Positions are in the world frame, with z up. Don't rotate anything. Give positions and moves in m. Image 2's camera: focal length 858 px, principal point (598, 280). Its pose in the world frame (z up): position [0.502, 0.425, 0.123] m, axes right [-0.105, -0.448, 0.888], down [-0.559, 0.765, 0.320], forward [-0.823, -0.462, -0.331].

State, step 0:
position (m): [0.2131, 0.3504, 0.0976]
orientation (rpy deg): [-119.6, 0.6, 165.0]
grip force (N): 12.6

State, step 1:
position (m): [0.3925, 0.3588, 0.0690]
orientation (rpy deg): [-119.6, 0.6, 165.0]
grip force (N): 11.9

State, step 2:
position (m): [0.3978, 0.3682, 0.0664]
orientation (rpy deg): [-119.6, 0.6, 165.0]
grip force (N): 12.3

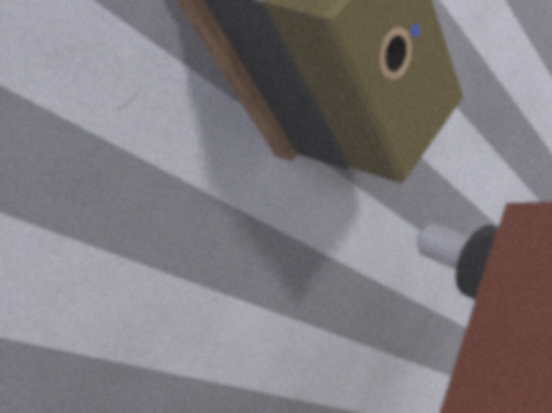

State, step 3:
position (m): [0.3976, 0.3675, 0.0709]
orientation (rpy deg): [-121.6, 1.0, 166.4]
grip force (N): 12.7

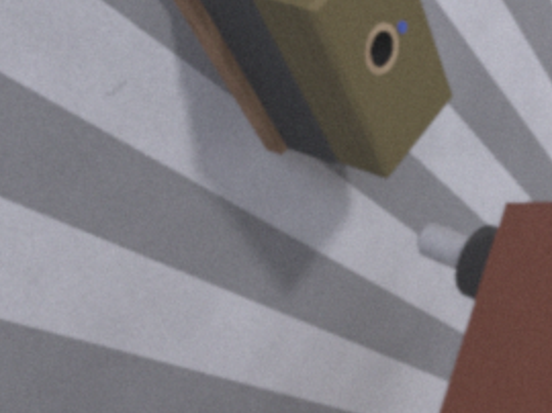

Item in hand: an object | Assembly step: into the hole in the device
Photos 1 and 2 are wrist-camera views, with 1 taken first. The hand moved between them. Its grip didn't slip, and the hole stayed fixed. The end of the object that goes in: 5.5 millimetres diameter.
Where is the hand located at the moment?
[0.3976, 0.3675, 0.0709]

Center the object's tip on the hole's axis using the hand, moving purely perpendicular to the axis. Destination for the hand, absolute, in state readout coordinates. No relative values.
[0.4089, 0.3424, 0.0709]

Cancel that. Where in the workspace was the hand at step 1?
[0.3925, 0.3588, 0.0690]
